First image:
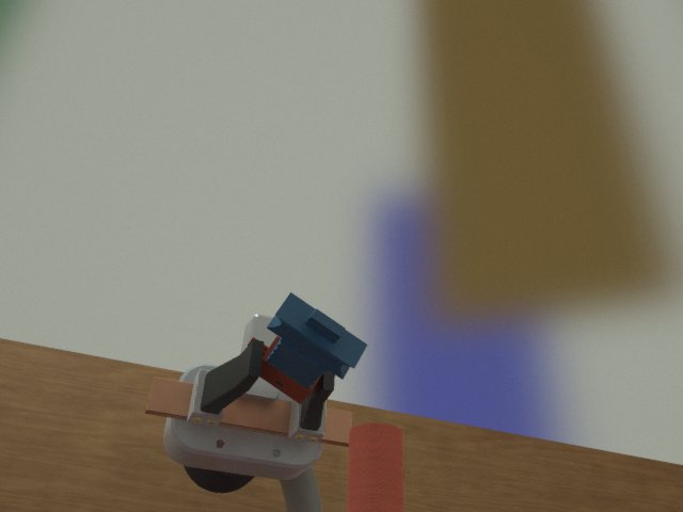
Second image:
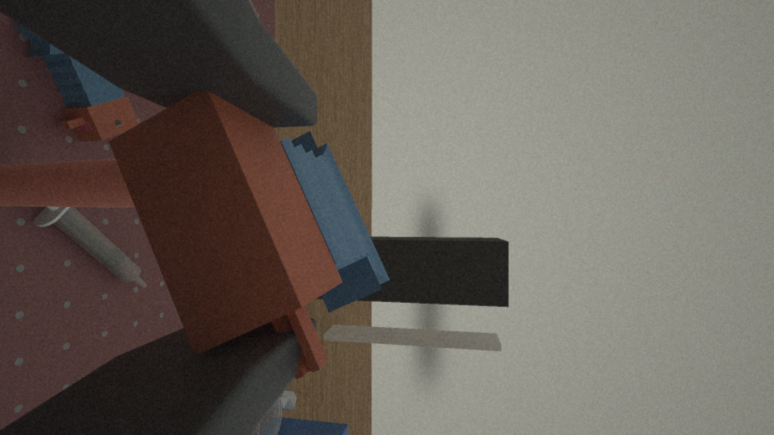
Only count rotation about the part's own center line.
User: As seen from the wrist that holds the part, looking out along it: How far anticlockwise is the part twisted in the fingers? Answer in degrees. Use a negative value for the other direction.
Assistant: 25
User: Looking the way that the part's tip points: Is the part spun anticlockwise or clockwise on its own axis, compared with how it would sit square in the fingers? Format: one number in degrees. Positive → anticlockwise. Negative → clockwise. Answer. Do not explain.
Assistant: 25
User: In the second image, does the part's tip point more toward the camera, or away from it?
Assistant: away
